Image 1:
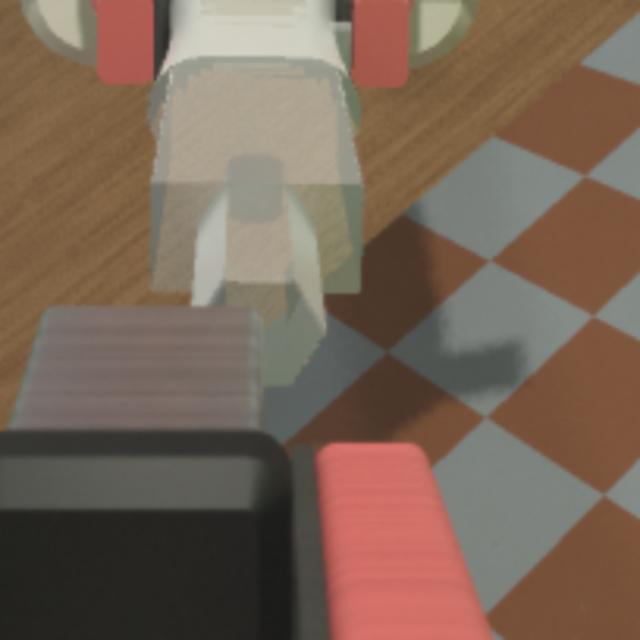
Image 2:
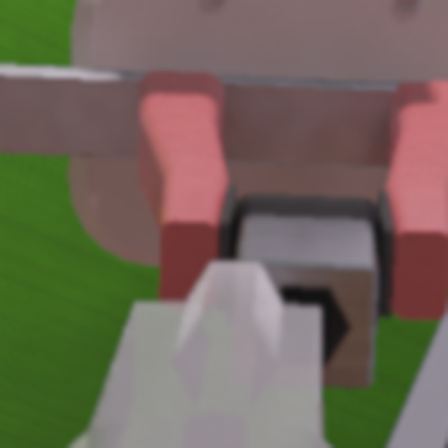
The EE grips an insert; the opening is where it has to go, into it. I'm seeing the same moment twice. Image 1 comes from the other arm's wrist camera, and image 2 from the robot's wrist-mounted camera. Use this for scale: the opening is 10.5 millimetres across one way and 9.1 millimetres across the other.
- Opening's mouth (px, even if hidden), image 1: (152, 396)
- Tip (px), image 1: (258, 334)
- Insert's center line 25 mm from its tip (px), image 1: (255, 203)
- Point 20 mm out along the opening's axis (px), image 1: (166, 282)
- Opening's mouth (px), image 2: (304, 325)
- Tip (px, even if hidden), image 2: (234, 300)
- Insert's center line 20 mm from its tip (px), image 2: (224, 363)
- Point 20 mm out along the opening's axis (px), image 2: (303, 395)
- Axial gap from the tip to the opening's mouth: 2.8 mm
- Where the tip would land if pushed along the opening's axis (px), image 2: (236, 292)
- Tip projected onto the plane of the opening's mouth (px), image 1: (258, 351)
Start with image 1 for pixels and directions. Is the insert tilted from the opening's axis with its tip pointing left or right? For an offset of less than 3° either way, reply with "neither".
neither
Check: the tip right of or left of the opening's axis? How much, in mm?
7.4 mm right
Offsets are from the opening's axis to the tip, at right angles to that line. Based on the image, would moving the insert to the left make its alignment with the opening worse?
No
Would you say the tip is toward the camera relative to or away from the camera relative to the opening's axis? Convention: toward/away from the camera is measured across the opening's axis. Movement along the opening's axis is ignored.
Toward
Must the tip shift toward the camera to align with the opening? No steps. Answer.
No
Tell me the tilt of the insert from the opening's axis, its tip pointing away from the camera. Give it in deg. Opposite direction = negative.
+1
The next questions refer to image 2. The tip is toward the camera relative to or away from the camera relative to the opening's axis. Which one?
Toward
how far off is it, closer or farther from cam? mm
closer, 3.2 mm
